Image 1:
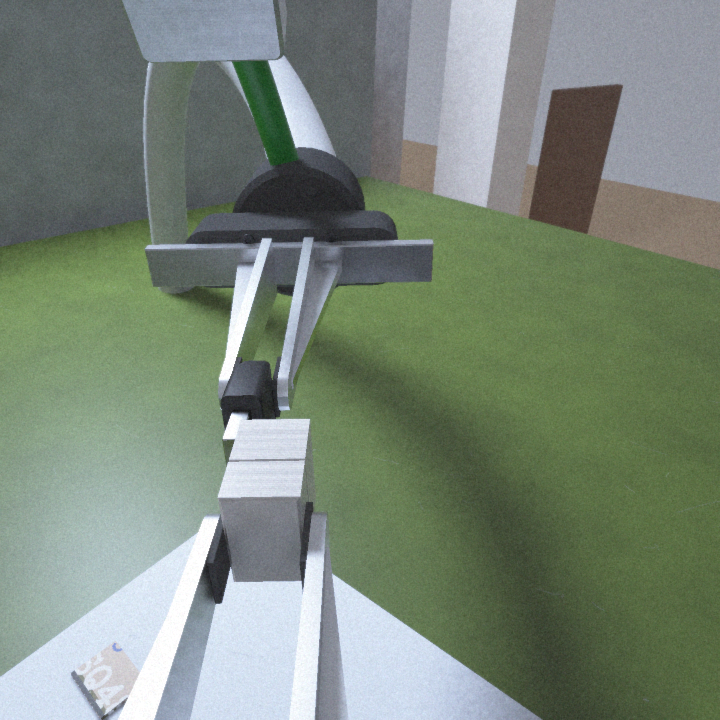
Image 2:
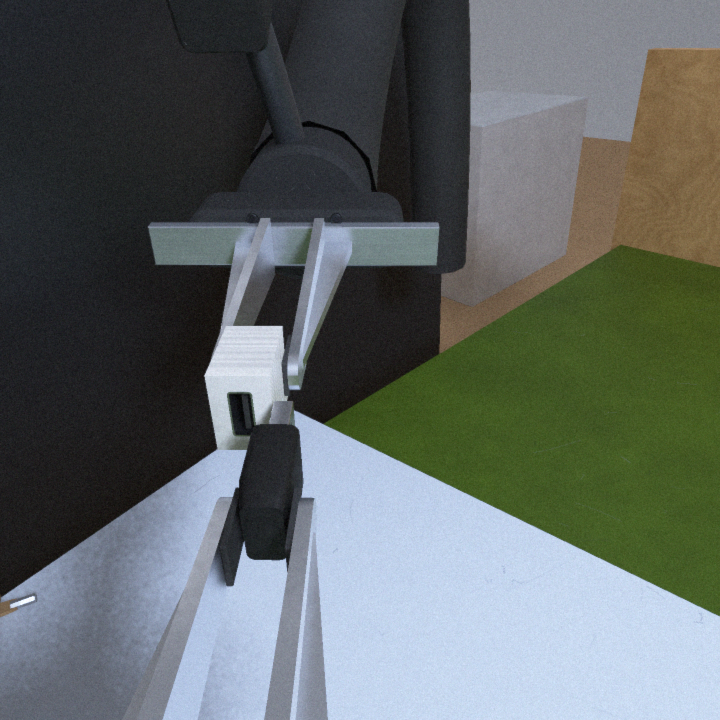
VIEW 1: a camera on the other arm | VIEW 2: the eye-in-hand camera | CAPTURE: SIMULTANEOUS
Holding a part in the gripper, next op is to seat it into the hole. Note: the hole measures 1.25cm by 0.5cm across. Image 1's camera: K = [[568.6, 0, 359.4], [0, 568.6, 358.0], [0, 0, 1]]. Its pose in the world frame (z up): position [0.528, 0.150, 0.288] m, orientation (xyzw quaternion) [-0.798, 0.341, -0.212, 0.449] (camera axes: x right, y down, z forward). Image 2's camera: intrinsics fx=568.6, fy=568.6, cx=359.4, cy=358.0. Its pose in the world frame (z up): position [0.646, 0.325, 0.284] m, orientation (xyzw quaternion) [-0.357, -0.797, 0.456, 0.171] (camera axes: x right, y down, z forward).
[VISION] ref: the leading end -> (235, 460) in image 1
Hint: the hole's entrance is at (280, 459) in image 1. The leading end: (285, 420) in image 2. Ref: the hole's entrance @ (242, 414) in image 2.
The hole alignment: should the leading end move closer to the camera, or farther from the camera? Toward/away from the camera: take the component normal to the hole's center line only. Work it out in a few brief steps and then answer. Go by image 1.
Image 1: leading end at (235, 460), hole at (280, 459)
Image 2: leading end at (285, 420), hole at (242, 414)
Let g be the gap along the axis, d the offset away from image 1's camera, and s the offset to the right in image 1
s ≈ -9.7 mm
In image 1 it looks -1.8 mm out along the axis: 0.65 g - 0.76 d - 0.04 s = -1.8
In image 2 it looks -1.4 mm out along the axis: 0.64 g + 0.63 d + 0.45 s = -1.4
Solving: g = 1.0 mm, d = 3.7 mm
Final answer: closer

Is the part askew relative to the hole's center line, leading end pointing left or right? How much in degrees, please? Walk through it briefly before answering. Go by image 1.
Leading end at (235, 460)
30 mm back along its center line: (256, 390)
If it were straight, that would be at (255, 388)
The difference has a component of 0.8 px right
At about 3.73 px/mm, that's 0.8 / 3.73 = 0.2 mm
Its back end leans asin(0.2 / 30) = 0° that way
Final answer: 0 deg

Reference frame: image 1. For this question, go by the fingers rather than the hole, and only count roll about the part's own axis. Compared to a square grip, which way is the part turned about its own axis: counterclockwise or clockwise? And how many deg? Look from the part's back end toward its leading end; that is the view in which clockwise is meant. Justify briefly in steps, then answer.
Across its leading end, its midline runs from (225, 461) to (245, 460)
Square in the fingers, that would run from (225, 461) to (245, 460)
So it's rolled about 0°
Final answer: 0 deg

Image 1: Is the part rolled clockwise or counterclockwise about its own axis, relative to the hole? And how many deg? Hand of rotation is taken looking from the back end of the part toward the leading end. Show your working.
Across its leading end, its midline runs from (225, 461) to (245, 460)
Matched to the hole, that would run from (225, 461) to (245, 460)
So it's rolled about 0°
Final answer: 0 deg
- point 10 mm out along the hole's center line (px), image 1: (285, 432)
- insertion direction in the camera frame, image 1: [0.00, 0.50, -0.87]
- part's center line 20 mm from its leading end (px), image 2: (273, 482)
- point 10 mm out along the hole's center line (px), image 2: (234, 442)
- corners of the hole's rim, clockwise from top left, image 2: (228, 393), (250, 393), (255, 435), (234, 435)
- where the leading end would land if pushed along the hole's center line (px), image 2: (285, 417)
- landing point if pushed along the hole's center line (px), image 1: (234, 463)
